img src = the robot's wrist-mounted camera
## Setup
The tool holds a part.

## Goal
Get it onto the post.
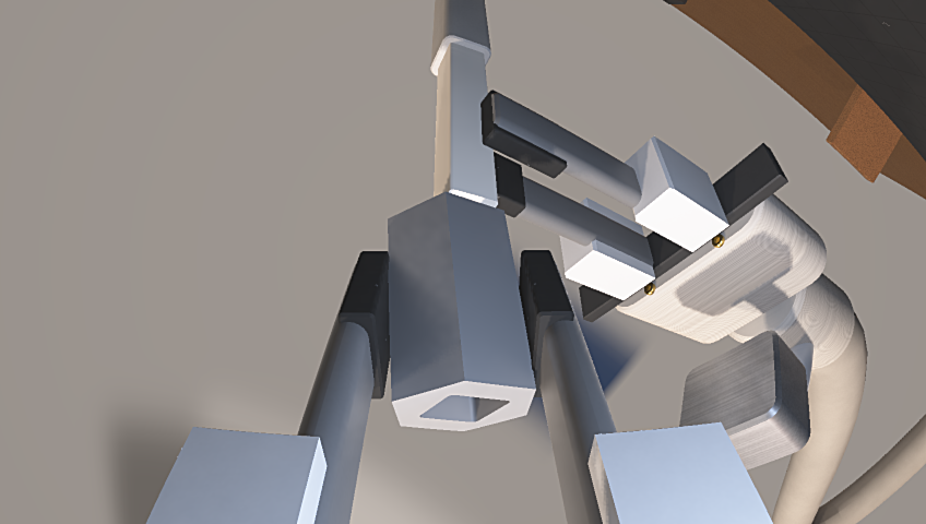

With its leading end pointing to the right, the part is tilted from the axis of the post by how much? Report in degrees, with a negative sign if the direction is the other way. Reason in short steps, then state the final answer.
Leading end at [446, 234]
30 mm back along its center line: [458, 353]
If it were straight, that would be at [446, 352]
The difference has a component of 11.5 px to the right
At about 5.07 px/mm, that's 11.5 / 5.07 = 2.3 mm
Its tail end leans asin(2.3 / 30) = 4° that way, so its leading end points to the left
Answer: -4
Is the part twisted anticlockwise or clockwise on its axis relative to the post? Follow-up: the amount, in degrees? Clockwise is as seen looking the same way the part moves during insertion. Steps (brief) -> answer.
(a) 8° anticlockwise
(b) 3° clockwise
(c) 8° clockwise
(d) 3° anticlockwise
Across its leading end, its midline runs from [391, 218] to [496, 248]
Matched to the post, that would run from [388, 223] to [500, 244]
So it's rolled about 8° clockwise
Answer: c
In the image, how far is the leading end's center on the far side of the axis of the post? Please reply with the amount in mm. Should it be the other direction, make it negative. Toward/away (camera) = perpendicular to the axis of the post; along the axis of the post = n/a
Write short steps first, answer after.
Leading end at [446, 234], post at [464, 212]
Gap along the axis ≈ 9.9 mm
Pushed straight on, it lands at [446, 202]
Its miss has a component of 9.3 px nearer to the camera
Scale that way ≈ 2.77 px/mm
Offset = 9.3 / 2.77 = 3.4 mm
Answer: -3.4
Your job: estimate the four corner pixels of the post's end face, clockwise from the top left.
[450, 188], [499, 202], [478, 233], [431, 221]
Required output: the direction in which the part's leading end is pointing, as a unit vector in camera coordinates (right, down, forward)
[-0.09, -0.82, 0.57]
